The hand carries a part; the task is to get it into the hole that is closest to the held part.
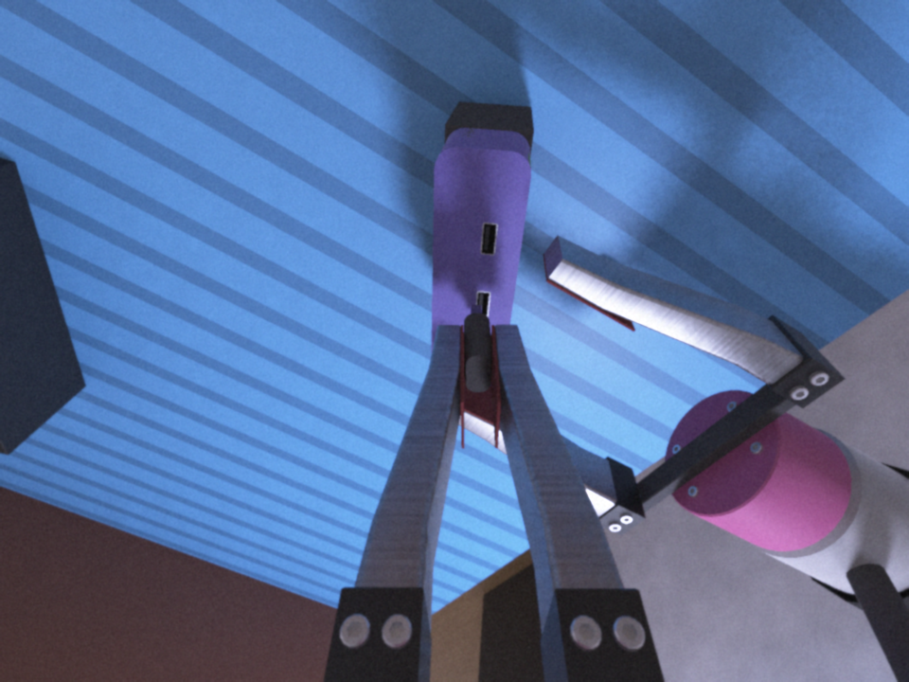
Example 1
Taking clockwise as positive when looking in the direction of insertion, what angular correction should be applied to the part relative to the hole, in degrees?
4°
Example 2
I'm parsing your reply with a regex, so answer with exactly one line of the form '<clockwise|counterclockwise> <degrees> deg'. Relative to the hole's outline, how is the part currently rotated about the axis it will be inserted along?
counterclockwise 4 deg
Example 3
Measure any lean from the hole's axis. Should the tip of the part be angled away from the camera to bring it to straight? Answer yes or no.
no
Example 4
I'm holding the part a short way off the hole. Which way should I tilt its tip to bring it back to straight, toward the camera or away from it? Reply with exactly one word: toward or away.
toward
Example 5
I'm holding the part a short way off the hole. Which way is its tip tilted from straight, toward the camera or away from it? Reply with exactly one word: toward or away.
away
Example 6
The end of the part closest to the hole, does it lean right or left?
It leans left.
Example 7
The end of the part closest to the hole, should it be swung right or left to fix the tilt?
It should be swung right.
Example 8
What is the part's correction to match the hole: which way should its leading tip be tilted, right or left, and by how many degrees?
Right, 5 degrees
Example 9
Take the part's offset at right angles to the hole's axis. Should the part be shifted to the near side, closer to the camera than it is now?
Yes
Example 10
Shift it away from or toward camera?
Toward
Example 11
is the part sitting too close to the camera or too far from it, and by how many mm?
too far from the camera, 2 mm
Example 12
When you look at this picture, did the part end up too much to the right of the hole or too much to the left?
left
